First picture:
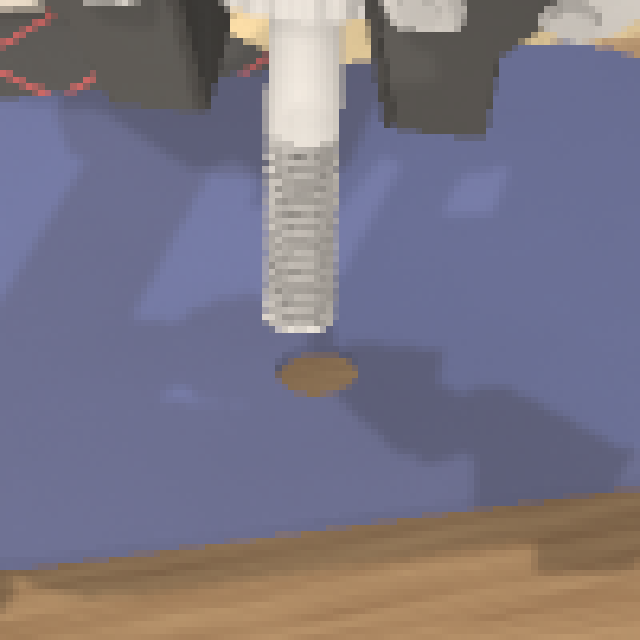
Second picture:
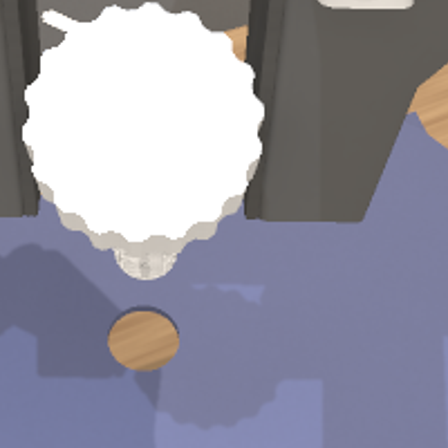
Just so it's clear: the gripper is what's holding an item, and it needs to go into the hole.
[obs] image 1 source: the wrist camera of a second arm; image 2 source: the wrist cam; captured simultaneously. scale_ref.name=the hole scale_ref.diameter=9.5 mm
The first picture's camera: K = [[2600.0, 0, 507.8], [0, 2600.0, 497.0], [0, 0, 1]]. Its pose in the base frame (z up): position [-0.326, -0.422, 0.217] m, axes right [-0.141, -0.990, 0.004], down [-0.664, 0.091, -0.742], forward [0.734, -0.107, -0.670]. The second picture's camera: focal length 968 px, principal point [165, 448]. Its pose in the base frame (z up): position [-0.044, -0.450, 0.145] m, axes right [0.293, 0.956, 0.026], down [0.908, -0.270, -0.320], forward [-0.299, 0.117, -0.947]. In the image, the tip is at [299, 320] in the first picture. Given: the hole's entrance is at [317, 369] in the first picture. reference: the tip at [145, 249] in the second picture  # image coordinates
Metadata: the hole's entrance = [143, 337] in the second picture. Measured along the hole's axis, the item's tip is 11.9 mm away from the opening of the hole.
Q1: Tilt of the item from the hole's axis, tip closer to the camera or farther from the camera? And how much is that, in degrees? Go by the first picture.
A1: 15.9° closer
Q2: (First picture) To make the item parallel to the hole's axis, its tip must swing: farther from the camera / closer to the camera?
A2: farther
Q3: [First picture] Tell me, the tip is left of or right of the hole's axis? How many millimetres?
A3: 1.7 mm left
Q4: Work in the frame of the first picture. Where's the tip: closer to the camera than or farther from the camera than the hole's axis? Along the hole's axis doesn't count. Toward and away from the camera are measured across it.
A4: closer
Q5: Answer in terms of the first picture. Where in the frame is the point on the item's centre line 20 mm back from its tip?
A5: [303, 145]
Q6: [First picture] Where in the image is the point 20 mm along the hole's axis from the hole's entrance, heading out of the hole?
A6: [309, 227]
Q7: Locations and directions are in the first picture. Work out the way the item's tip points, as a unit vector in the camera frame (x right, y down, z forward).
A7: [-0.06, 0.90, 0.43]
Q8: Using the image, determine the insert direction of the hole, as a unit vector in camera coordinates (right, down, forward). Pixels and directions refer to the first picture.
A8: [0.00, 0.74, 0.67]
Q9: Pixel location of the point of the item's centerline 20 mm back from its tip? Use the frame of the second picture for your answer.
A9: [144, 201]
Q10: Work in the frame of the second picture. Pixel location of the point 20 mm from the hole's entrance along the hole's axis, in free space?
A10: [144, 261]
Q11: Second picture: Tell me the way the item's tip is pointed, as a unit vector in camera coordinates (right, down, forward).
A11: [-0.02, 0.04, 1.00]
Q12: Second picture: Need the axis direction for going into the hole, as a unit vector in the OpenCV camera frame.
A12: [-0.03, 0.32, 0.95]
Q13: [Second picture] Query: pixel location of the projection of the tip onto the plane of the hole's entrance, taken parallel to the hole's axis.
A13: [144, 294]
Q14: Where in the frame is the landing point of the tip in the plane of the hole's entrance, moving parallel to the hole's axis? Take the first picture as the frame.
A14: [304, 404]
